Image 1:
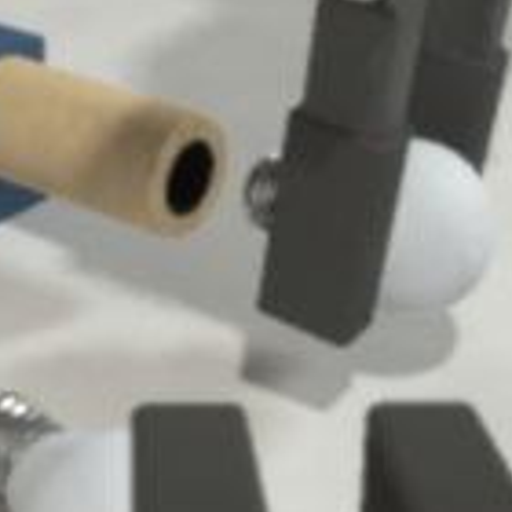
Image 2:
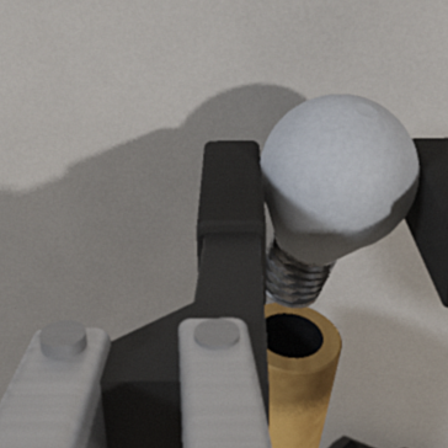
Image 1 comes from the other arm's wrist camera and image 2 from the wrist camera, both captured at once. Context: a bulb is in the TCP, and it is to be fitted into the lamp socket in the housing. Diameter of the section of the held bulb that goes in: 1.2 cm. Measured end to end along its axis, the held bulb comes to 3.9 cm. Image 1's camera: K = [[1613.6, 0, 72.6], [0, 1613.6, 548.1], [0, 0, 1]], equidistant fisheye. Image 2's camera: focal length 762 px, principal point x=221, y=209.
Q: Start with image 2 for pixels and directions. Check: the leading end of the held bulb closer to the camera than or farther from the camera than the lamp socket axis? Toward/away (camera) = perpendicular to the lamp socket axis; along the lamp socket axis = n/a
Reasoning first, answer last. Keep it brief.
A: Image 2: leading end at x=288, y=284, lamp socket at x=290, y=334
Image 1: leading end at x=268, y=190, lamp socket at x=190, y=178
Let g be the gap along the axis, d the offset away from image 2's camera, and s the offset to the right in image 2
s ≈ -2.0 mm
In image 2 it looks 8.7 mm out along the axis: 0.75 g + 0.66 d + 0.01 s = 8.7
In image 1 it looks -2.1 mm across the axis (down is positive): 0.93 d + 0.36 s = -2.1
Solving: g = 12.9 mm, d = -1.5 mm
Answer: closer
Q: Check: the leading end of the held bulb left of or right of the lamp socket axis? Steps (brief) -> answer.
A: Leading end at x=288, y=284, lamp socket at x=290, y=334
Gap along the axis ≈ 12.8 mm
Pushed straight in, it lands at x=278, y=338
Its miss has a component of 10.7 px left
Scale that way ≈ 5.32 px/mm
Offset = 10.7 / 5.32 = 2.0 mm
Answer: left
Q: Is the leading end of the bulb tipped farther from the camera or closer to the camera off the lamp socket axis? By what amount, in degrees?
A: farther, 8°
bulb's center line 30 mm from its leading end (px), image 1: x=425, y=234
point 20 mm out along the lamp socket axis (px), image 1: x=299, y=217
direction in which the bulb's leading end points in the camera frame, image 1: [-0.63, -0.34, 0.70]
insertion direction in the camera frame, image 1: [-0.75, -0.40, 0.52]
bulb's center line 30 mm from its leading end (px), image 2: x=345, y=156
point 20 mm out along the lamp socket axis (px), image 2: x=305, y=249
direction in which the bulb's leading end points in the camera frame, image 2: [-0.24, 0.72, 0.65]
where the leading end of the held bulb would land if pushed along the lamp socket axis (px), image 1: x=199, y=166
